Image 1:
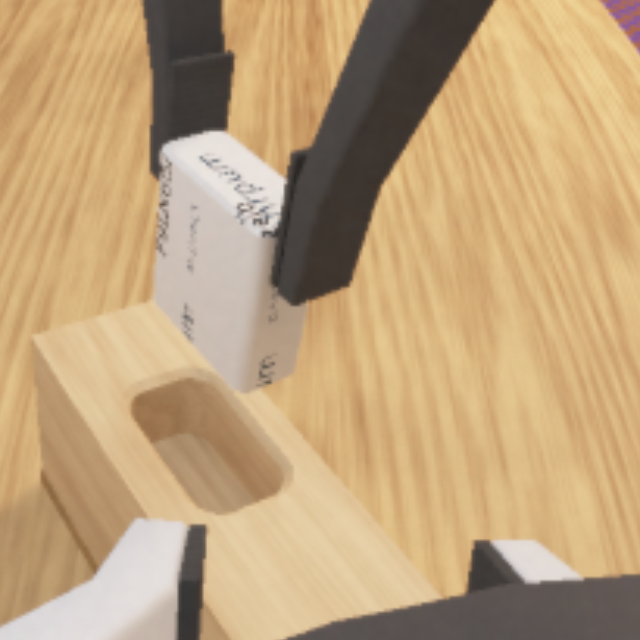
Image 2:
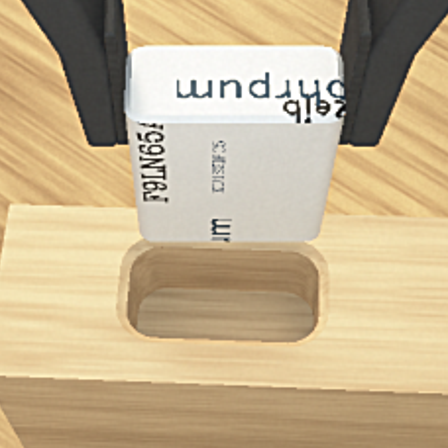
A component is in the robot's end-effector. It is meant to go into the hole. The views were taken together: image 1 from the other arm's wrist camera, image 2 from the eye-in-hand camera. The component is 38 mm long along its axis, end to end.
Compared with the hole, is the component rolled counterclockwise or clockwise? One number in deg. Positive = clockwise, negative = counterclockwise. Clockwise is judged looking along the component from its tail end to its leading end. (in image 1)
-3

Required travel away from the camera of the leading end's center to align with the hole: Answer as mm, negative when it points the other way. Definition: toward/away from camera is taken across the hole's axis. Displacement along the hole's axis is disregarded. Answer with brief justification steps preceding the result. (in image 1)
Image 1: leading end at (221, 335), hole at (204, 435)
Image 2: leading end at (229, 210), hole at (223, 289)
Let g be the gap along the axis, d the offset away from image 1's camera, and s the offset to the right in image 1
s ≈ 1.3 mm
In image 1 it looks 20.7 mm out along the axis: 0.69 g + 0.72 d = 20.7
In image 2 it looks 1.7 mm across the axis (right is positive): -0.78 d + 0.63 s = 1.7
Solving: g = 31.2 mm, d = -1.1 mm
So: 1.1

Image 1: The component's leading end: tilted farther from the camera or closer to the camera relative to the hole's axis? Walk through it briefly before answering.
If it were straight, the component would be seen about 51° from end-on
It's seen about 48° from end-on
Its tail end leans 51 - 48 = 3° closer to the camera, so its leading end points farther from the camera
So: Farther
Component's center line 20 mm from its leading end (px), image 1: (231, 256)
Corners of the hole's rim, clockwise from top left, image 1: (119, 393), (202, 366), (296, 480), (208, 517)
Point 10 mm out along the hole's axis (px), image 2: (222, 266)
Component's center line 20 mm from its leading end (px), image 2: (232, 148)
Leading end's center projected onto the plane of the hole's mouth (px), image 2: (230, 287)
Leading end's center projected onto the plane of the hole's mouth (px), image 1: (210, 439)
